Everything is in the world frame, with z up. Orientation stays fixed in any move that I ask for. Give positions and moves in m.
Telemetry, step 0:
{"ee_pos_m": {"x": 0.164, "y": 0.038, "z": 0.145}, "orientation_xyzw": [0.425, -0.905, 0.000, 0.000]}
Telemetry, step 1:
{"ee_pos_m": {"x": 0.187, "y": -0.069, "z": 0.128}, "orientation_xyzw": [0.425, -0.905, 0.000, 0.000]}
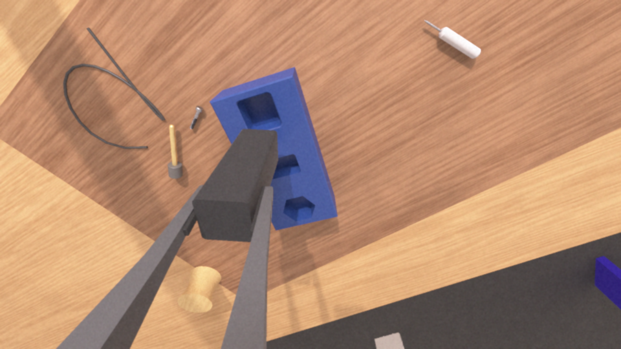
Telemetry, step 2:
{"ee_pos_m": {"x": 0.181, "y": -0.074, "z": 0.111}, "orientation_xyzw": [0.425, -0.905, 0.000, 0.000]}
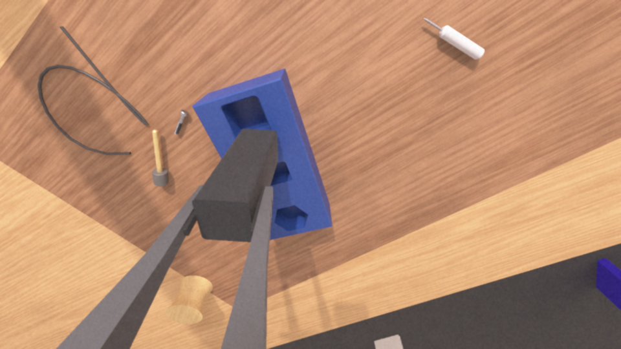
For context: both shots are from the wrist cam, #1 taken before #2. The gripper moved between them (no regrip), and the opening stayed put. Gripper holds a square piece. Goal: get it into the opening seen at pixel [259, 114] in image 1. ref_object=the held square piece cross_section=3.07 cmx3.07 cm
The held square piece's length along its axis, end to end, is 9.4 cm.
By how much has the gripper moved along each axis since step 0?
{"x": 0.017, "y": -0.112, "z": -0.034}
